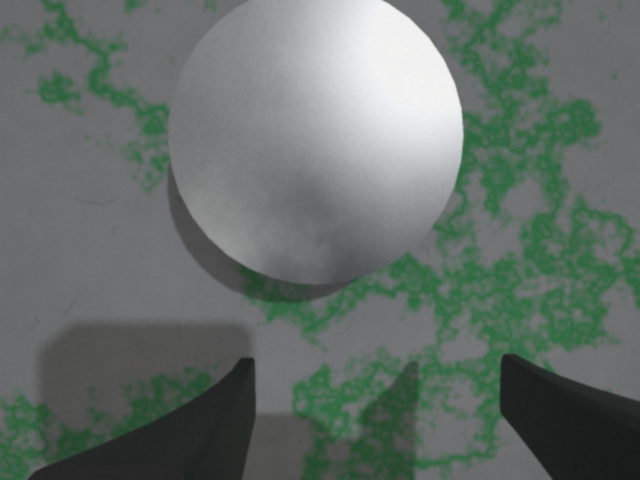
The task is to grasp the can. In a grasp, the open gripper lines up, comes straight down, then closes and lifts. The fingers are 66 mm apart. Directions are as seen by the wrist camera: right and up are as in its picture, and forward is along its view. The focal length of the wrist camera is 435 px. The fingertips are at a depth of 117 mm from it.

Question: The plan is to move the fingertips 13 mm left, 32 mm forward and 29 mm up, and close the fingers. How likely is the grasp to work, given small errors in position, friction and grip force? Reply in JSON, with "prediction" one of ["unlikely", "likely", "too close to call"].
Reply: {"prediction": "unlikely"}
